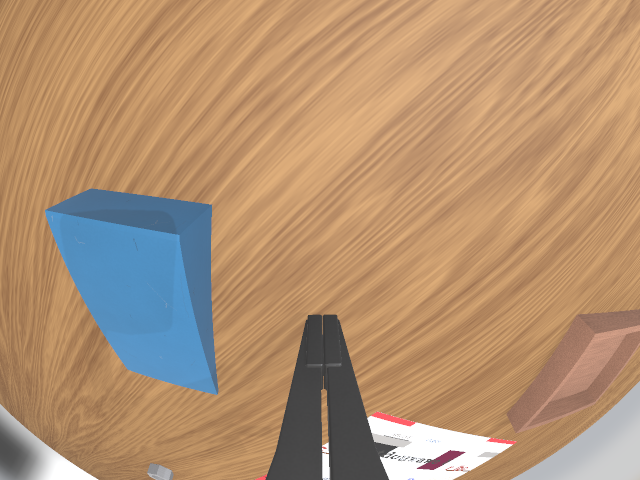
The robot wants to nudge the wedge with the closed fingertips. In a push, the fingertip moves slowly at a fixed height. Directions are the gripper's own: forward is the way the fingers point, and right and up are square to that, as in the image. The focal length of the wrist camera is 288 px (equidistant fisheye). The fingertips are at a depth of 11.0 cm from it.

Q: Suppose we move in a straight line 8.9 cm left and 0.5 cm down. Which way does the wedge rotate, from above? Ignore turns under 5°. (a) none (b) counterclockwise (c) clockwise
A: c

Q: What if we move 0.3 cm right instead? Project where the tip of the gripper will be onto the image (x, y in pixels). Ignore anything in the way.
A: (331, 327)

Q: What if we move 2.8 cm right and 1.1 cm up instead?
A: (394, 303)

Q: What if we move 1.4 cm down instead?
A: (322, 350)
